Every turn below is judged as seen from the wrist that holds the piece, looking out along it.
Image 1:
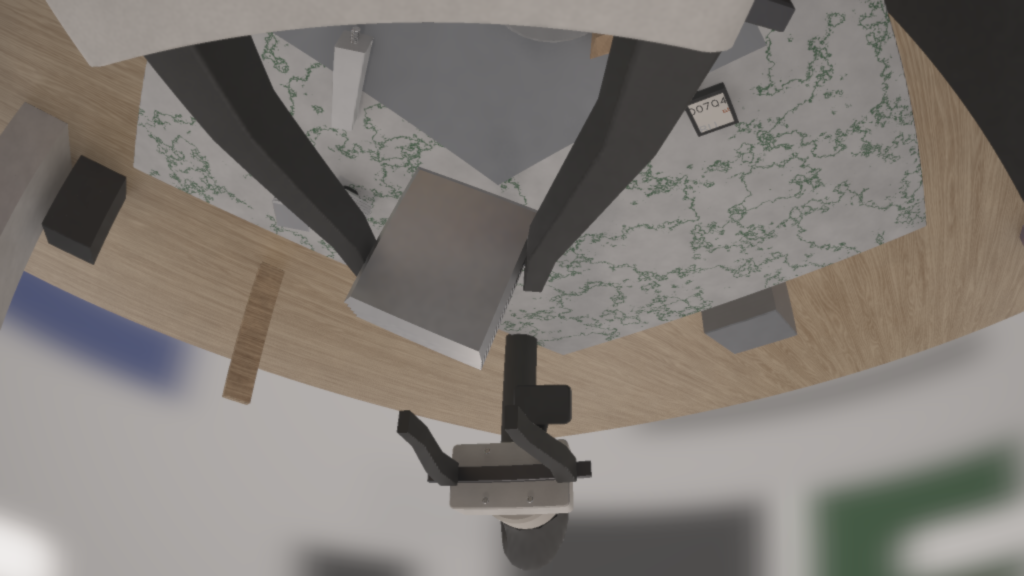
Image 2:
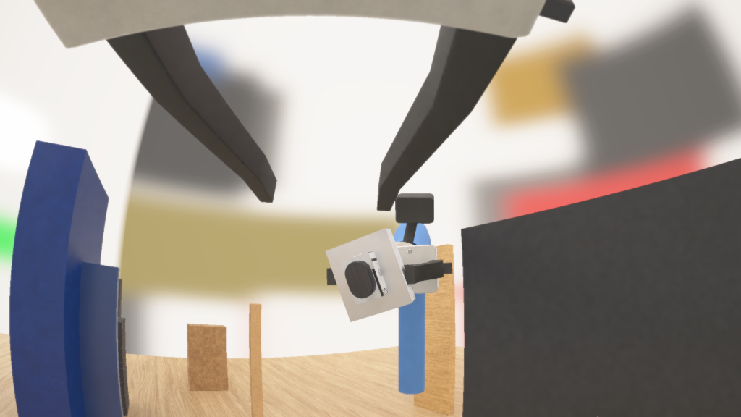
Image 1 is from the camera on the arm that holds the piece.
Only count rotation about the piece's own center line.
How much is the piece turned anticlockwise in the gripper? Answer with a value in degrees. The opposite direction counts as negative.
-18
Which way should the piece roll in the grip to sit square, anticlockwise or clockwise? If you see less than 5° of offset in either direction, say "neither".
anticlockwise
